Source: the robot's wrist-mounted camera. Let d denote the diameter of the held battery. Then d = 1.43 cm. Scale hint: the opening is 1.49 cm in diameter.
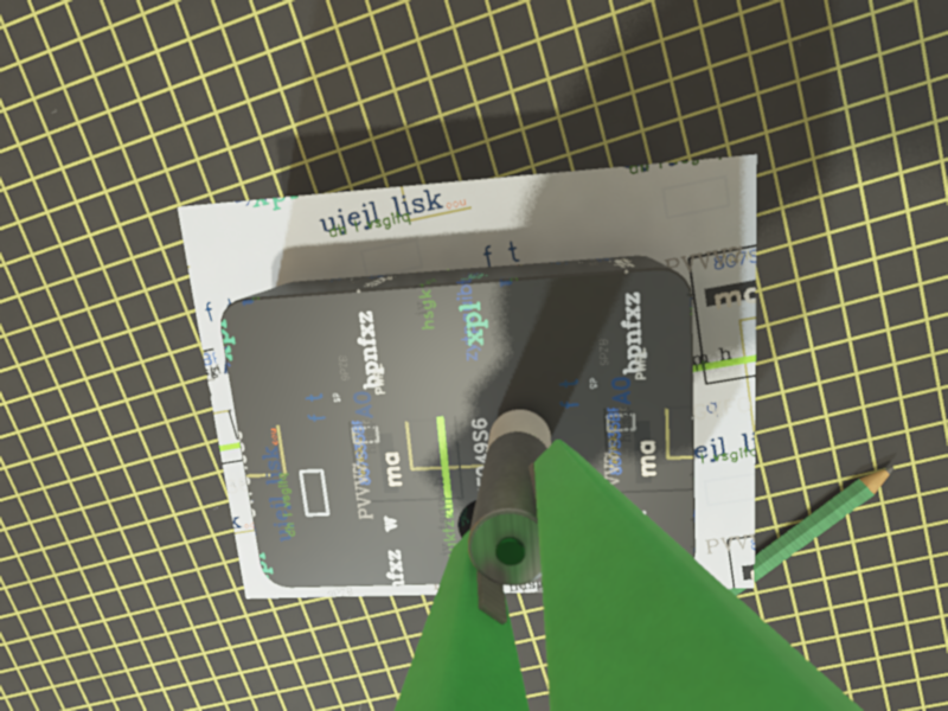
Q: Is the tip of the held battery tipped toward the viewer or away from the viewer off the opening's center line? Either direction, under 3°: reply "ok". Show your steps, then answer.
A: If it were straight, the held battery would be seen about 20° from end-on
It's seen about 21° from end-on
Its tail end leans 21 - 20 = 1° away from the viewer, so its tip points toward the viewer
Answer: ok
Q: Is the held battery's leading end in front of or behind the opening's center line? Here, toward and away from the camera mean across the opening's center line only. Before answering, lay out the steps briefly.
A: Tip at (520, 438), opening at (487, 526)
Gap along the axis ≈ 2.9 mm
Pushed straight in, it lands at (520, 433)
Its miss has a component of 96.0 px toward the viewer
Scale that way ≈ 3.8 px/mm
Offset = 96.0 / 3.8 = 25.3 mm
Answer: In front
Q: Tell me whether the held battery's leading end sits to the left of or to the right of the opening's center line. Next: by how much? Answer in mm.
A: 5.0 mm right
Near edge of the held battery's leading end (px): (524, 409)
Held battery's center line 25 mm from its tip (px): (516, 483)
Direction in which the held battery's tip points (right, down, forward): [0.10, -0.25, 0.96]
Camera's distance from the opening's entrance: 17.4 cm
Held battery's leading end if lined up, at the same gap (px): (486, 531)
